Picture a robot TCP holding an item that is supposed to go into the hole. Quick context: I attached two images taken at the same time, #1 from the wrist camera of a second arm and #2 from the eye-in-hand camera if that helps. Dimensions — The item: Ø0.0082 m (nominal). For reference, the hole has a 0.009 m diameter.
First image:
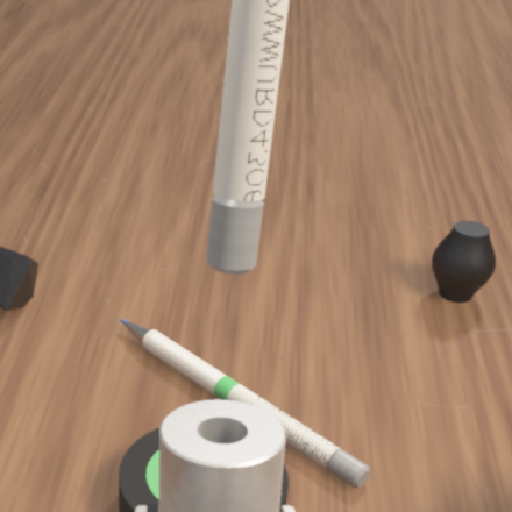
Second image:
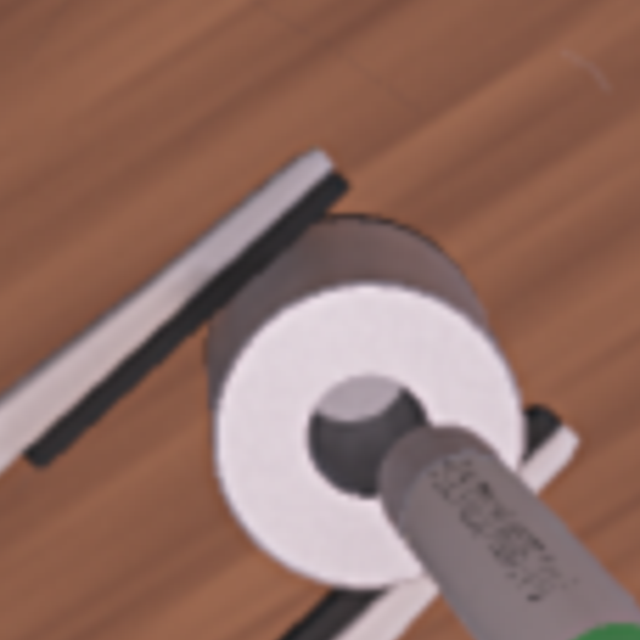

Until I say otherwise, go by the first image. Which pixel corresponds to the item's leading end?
[230, 268]

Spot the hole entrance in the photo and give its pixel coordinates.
[222, 430]

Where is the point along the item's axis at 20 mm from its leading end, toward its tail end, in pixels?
[244, 144]

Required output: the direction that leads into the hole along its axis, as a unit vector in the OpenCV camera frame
[-0.01, 0.88, 0.48]

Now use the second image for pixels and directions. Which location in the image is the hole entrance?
[369, 436]

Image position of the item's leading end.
[438, 482]

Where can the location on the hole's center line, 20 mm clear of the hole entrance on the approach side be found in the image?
[384, 492]

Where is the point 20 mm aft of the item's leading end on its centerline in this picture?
[492, 547]

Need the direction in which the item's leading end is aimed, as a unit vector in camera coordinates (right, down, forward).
[-0.19, -0.15, 0.97]

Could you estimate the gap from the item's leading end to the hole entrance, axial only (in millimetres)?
28.8

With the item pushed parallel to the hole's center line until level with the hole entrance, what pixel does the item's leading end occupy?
[412, 403]

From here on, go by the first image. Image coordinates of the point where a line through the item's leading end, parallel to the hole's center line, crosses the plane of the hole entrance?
[222, 418]

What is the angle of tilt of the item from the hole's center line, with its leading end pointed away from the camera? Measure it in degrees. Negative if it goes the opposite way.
-4.4

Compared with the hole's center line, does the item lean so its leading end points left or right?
Left

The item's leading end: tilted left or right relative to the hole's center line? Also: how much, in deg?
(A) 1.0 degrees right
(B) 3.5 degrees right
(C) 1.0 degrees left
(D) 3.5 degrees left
D

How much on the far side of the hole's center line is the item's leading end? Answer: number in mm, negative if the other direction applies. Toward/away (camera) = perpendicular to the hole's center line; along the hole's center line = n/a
+3.8

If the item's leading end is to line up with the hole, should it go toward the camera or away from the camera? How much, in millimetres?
3.8 mm toward
